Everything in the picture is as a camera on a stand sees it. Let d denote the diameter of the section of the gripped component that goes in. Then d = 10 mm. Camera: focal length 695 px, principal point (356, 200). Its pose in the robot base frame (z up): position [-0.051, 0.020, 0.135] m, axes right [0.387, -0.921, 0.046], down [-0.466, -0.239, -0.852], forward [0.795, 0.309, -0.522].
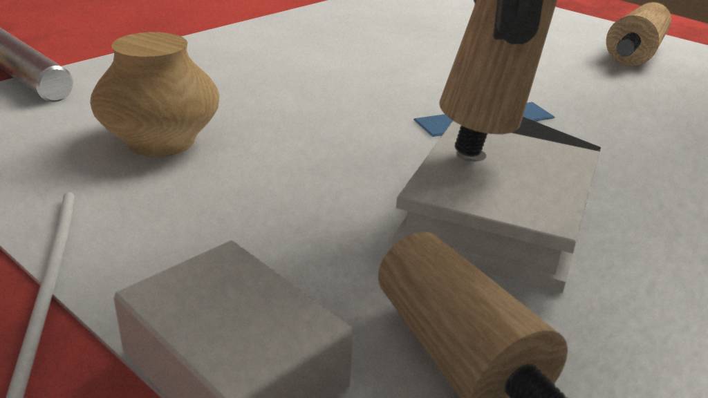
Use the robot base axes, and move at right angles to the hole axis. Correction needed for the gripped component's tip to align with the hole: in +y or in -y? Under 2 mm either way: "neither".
neither

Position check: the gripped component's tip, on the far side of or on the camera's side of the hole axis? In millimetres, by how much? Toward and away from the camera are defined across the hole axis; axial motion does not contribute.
4 mm to the camera's side

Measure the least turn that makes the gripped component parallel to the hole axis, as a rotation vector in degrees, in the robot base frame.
[-9, 1, 0]

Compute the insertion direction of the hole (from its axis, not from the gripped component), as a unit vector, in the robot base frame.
[0.00, 0.00, -1.00]

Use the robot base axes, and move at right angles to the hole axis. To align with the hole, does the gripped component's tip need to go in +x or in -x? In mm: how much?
4 mm +x

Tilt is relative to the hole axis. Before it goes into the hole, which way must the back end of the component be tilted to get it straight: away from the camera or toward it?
The back end must be tilted 2° away from the camera.

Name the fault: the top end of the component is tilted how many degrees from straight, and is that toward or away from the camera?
2 degrees toward the camera

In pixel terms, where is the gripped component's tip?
(467, 149)

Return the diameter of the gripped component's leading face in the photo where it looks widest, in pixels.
27

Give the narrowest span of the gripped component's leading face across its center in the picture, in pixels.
13

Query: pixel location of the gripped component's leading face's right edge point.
(480, 153)

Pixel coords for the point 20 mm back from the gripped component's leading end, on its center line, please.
(483, 100)

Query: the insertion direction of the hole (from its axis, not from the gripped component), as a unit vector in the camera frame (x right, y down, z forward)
[-0.05, 0.85, 0.52]

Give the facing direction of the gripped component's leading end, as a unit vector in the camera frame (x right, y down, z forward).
[-0.19, 0.80, 0.57]

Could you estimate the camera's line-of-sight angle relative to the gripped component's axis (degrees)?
62

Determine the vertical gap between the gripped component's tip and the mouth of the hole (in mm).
3

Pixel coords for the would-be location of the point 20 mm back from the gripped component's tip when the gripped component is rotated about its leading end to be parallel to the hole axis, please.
(475, 97)

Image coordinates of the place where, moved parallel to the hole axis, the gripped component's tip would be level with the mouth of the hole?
(466, 158)
